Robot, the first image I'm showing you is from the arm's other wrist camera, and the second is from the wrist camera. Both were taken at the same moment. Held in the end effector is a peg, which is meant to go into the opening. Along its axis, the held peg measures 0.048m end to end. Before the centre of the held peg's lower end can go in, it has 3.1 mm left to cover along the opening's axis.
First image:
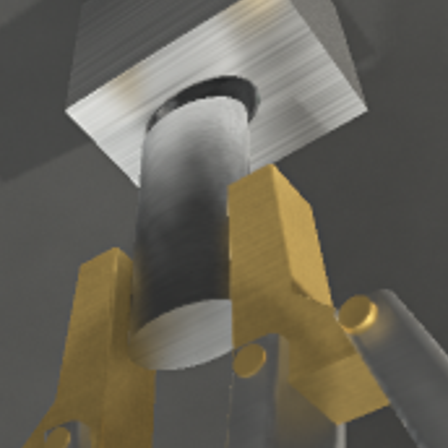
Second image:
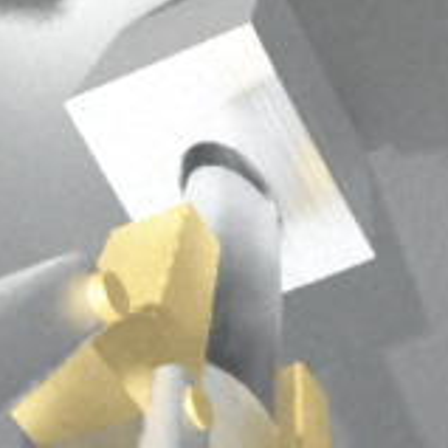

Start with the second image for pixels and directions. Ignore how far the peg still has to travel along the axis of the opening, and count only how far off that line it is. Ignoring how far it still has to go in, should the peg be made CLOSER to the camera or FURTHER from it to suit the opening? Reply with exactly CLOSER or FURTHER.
CLOSER

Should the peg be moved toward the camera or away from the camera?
toward the camera

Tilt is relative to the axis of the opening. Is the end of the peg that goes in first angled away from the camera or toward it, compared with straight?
toward

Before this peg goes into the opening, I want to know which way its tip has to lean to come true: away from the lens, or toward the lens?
Away from the lens

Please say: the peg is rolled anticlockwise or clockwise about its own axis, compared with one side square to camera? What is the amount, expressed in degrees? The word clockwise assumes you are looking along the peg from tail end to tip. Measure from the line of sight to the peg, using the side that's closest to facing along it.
34 degrees anticlockwise

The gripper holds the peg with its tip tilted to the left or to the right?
The tip is tilted to the left.

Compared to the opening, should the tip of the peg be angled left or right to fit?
Right.

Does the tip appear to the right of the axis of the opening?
yes

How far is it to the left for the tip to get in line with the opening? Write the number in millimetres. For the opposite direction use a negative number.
1
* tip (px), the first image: (193,133)
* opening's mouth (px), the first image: (201,117)
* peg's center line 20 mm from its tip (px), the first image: (192,206)
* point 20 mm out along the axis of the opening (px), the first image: (205,184)
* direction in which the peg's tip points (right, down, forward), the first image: [-0.01, -0.67, 0.74]
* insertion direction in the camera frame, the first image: [-0.04, -0.63, 0.77]
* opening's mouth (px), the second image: (229,202)
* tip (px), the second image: (234,220)
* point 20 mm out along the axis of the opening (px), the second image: (215,264)
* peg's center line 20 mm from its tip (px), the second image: (226,290)
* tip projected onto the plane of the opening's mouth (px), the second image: (236,212)
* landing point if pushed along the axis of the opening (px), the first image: (193,123)

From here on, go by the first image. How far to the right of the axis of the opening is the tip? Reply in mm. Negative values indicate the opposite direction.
-2

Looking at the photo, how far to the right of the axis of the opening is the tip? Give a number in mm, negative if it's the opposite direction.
-2
